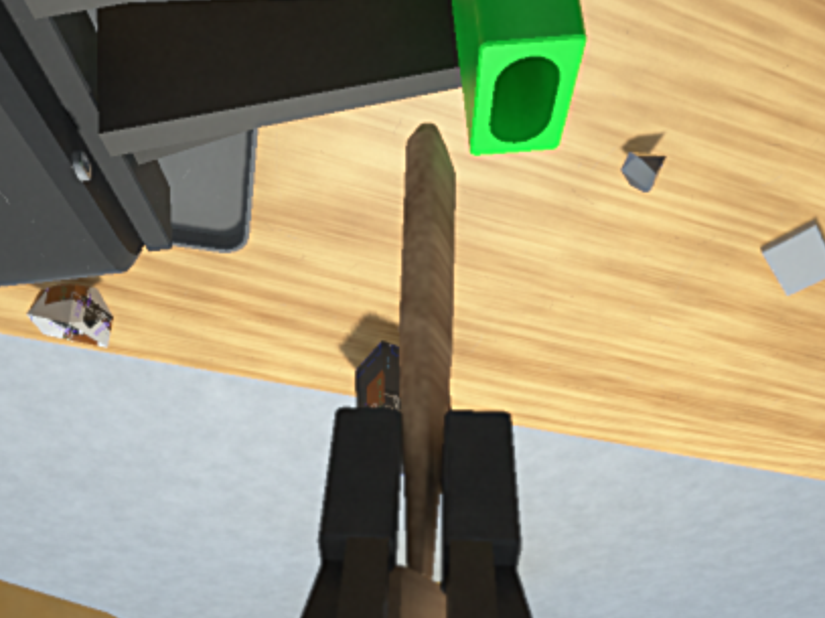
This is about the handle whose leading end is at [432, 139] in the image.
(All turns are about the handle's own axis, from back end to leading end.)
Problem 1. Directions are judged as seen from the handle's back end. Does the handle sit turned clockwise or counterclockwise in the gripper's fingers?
Counterclockwise

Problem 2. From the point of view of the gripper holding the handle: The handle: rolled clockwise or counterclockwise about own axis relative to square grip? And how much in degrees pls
20° counterclockwise
